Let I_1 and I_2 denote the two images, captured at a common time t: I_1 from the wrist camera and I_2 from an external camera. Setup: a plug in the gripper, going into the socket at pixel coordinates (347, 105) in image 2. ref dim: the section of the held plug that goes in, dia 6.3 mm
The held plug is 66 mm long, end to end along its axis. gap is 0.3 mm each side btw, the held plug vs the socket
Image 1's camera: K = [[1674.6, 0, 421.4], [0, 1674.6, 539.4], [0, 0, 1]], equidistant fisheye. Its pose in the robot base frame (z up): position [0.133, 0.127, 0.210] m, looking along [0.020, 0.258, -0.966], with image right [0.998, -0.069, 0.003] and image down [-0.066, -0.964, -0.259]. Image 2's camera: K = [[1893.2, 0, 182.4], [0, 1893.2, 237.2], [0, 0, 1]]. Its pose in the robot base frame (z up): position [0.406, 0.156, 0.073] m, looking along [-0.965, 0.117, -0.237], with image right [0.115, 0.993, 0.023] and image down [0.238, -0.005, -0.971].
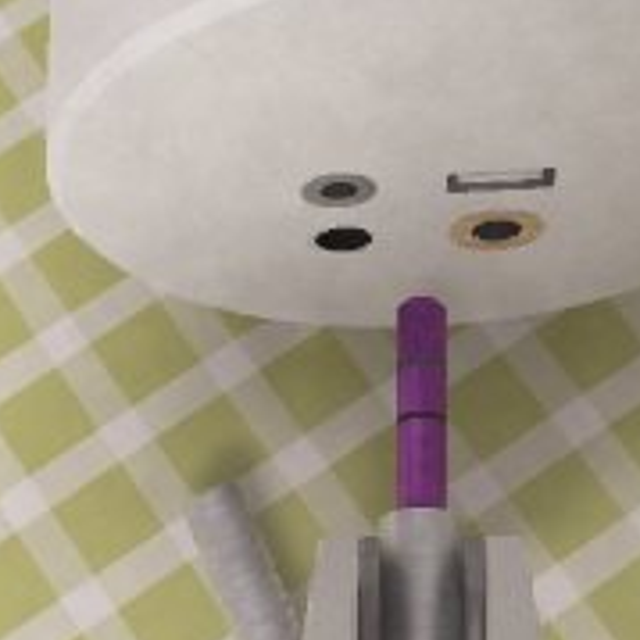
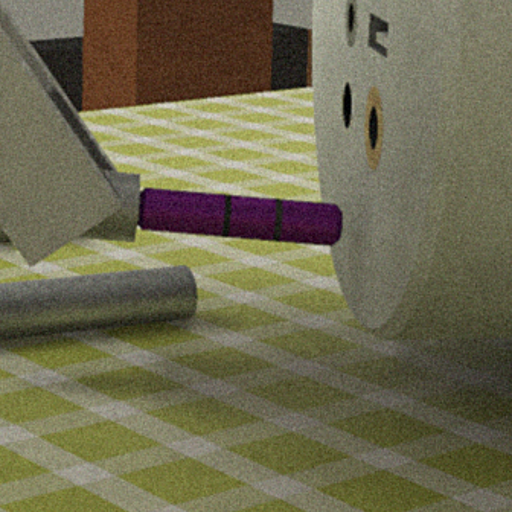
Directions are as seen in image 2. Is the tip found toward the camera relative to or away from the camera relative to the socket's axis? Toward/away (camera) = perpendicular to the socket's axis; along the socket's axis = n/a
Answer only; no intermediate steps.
toward

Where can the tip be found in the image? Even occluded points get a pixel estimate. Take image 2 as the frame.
(340, 225)

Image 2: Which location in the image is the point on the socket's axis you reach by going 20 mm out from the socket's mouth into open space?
(215, 105)

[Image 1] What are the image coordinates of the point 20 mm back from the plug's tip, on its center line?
(421, 446)

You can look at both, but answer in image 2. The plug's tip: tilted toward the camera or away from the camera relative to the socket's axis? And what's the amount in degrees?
toward, 3 deg

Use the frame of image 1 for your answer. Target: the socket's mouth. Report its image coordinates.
(343, 239)

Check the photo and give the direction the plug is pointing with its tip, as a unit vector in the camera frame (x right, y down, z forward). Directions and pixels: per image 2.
[0.99, 0.08, 0.07]

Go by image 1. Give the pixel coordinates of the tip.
(421, 303)

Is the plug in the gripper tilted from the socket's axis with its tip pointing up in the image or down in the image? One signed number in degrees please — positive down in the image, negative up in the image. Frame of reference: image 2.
5

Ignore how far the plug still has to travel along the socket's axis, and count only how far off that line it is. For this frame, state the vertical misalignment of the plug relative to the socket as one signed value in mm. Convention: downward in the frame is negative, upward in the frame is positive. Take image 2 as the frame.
-18 mm

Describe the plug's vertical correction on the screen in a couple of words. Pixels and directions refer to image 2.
Move it up

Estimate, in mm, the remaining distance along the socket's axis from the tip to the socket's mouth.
2 mm

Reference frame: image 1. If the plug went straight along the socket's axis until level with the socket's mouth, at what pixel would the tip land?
(420, 288)

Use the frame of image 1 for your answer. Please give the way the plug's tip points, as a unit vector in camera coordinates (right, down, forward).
[0.00, -0.94, 0.33]

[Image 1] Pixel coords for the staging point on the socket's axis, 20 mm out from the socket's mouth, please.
(352, 394)

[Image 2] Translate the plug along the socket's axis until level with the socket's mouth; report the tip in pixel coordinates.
(355, 225)

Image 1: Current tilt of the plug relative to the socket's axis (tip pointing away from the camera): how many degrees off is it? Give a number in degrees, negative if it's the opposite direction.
4

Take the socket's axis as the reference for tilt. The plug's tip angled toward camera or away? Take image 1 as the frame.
away

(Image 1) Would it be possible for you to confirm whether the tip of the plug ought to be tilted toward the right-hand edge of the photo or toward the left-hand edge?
It ought to be tilted toward the left-hand edge.

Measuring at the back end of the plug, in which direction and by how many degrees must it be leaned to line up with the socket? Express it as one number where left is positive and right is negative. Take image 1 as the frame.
-4°
